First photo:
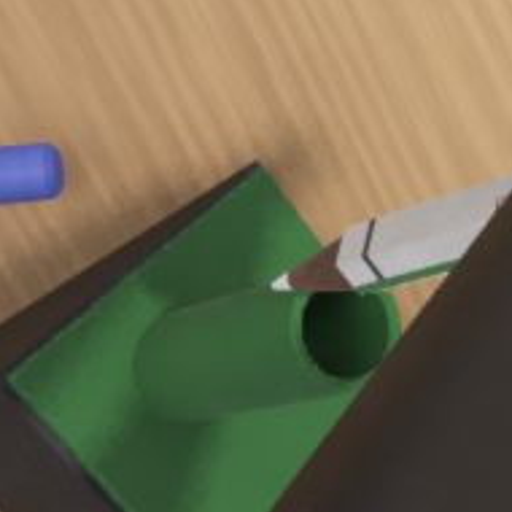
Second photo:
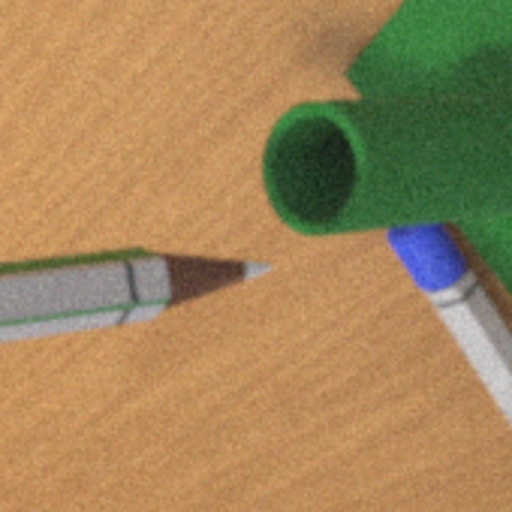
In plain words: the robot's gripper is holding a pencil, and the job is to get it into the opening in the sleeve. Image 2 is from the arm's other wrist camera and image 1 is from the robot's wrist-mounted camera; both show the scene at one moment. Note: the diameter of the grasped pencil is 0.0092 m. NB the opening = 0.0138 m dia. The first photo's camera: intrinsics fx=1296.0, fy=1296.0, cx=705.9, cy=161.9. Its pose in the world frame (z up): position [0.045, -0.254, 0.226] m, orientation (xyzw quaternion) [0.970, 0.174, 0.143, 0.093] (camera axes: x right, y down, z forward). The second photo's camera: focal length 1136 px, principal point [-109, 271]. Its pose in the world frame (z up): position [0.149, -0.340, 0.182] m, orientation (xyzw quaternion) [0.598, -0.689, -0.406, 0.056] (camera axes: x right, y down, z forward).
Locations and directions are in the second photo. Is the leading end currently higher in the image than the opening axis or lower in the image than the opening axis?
lower
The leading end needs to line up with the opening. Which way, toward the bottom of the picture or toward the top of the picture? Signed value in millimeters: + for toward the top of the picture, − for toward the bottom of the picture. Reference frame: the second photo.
12.0
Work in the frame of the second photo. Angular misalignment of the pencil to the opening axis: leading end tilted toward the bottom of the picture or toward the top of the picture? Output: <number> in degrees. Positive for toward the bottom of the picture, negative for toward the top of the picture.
0
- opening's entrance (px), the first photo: [349, 327]
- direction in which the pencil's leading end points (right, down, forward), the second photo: [0.89, -0.10, 0.44]
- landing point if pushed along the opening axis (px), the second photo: [283, 265]
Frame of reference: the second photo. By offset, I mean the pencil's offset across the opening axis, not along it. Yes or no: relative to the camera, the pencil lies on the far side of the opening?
Yes
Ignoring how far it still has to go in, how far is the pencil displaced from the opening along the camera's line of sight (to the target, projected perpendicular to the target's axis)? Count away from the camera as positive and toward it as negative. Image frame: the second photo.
+6.1 mm
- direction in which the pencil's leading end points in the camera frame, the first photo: [-0.75, 0.22, 0.62]
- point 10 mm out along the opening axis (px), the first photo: [394, 316]
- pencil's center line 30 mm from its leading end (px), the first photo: [421, 242]
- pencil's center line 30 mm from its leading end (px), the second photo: [81, 291]
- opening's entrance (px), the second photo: [309, 169]
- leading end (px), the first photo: [274, 285]
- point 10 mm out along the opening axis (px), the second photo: [250, 174]
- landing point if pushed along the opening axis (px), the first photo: [263, 288]
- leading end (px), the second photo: [268, 267]
